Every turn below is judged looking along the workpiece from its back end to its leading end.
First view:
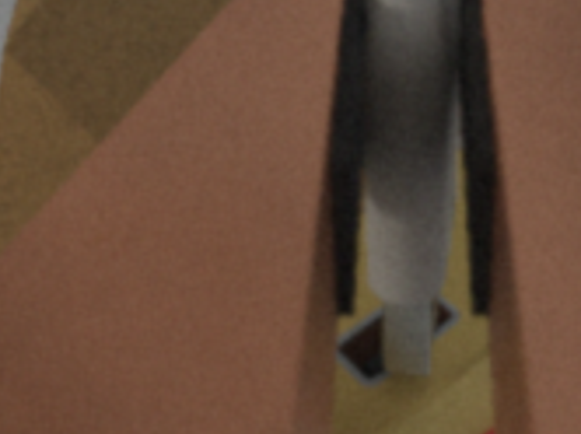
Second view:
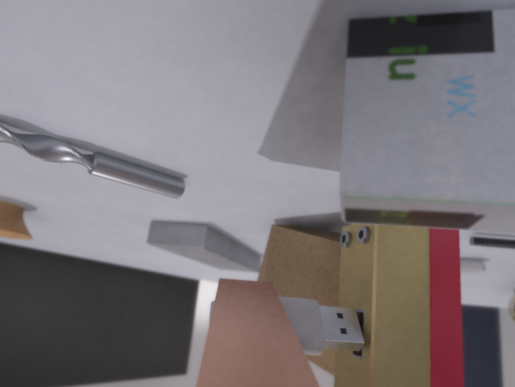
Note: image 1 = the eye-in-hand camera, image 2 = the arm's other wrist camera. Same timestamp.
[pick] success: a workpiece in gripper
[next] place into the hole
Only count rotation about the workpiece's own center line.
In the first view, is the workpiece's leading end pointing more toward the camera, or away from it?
away
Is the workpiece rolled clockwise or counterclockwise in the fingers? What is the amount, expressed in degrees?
clockwise, 7°
